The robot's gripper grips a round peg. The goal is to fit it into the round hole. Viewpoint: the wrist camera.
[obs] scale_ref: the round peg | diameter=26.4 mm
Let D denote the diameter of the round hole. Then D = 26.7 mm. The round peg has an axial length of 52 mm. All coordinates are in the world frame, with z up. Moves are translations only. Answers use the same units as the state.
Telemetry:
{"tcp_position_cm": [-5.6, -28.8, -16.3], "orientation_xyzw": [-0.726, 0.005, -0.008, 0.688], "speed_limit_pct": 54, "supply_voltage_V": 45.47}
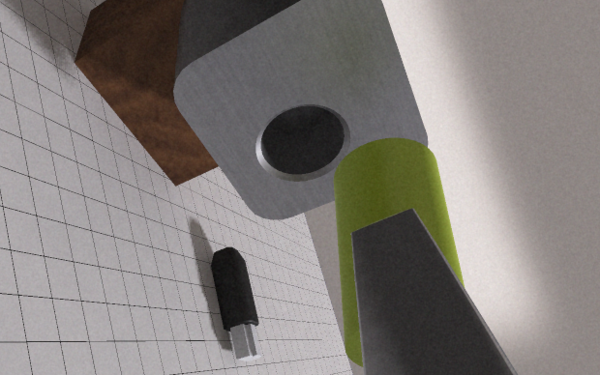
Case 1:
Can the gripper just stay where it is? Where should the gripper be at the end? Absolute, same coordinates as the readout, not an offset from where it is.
[-5.6, -28.8, -16.3]
